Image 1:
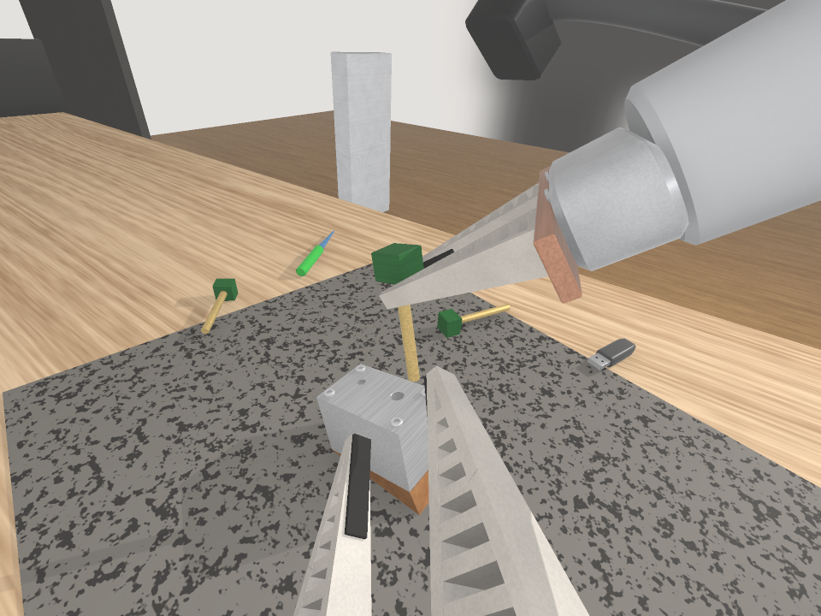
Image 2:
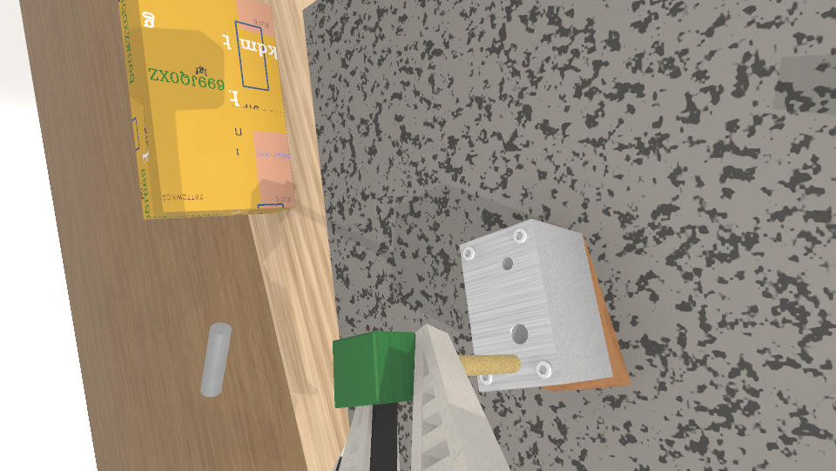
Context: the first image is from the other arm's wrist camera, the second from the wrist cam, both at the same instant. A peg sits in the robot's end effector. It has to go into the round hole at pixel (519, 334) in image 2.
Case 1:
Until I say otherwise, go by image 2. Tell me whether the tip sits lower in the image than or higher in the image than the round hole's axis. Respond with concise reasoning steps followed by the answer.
Tip at (513, 363), round hole at (519, 334)
Gap along the axis ≈ 12.4 mm
Pushed straight in, it lands at (533, 362)
Its miss has a component of 28.6 px down in the image
Scale that way ≈ 2.78 px/mm
Offset = 28.6 / 2.78 = 10.3 mm
Answer: lower

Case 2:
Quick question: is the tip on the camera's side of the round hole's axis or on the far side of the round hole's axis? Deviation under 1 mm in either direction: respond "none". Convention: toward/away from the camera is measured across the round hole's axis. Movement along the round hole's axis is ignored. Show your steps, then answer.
Image 2: tip at (513, 363), round hole at (519, 334)
Image 1: tip at (414, 379), round hole at (397, 395)
Let g be the gap along the axis, d the offset away from image 2's camera, and s the offset downward in image 2
s ≈ 10.3 mm
In image 2 it looks 2.3 mm out along the axis: 0.56 g + 0.83 d - 0.04 s = 2.3
In image 1 it looks 6.8 mm out along the axis: 0.79 g - 0.39 d - 0.48 s = 6.8
Solving: g = 12.4 mm, d = -5.1 mm
Answer: camera's side

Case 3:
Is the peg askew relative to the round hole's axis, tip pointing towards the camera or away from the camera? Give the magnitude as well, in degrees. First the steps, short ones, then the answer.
If it were straight, the peg would be seen about 35° from end-on
It's seen about 33° from end-on
Its rear end leans 35 - 33 = 2° towards the camera, so its tip points away from the camera
Answer: 2 degrees away

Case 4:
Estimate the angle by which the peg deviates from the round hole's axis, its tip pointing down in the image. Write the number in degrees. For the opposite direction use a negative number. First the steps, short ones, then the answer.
Tip at (513, 363)
50 mm back along its center line: (414, 367)
If it were straight, that would be at (408, 371)
The difference has a component of 3.8 px up in the image
At about 3.78 px/mm, that's 3.8 / 3.78 = 1.0 mm
Its rear end leans asin(1.0 / 50) = 1° that way, so its tip points down in the image
Answer: 1
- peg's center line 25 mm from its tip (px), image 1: (408, 337)
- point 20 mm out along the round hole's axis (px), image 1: (391, 365)
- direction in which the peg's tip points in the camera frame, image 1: [0.12, 0.91, 0.40]
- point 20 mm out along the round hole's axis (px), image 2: (486, 334)
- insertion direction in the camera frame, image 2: [0.71, 0.14, 0.69]
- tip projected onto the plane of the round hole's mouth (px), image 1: (417, 397)

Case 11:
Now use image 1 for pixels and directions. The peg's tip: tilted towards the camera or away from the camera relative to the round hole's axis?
towards

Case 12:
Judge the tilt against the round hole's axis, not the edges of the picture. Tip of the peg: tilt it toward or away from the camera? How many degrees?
Away, 2°
